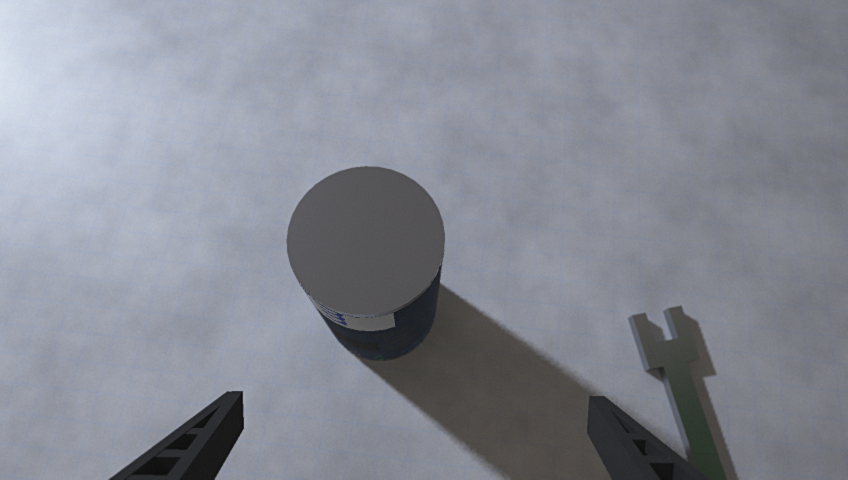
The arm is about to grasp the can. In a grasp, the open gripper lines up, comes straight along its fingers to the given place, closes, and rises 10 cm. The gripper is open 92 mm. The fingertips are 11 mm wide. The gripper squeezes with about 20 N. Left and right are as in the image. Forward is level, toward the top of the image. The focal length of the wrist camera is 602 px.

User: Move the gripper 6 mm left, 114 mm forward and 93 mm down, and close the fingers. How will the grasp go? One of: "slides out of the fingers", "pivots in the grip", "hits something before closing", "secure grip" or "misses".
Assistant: slides out of the fingers
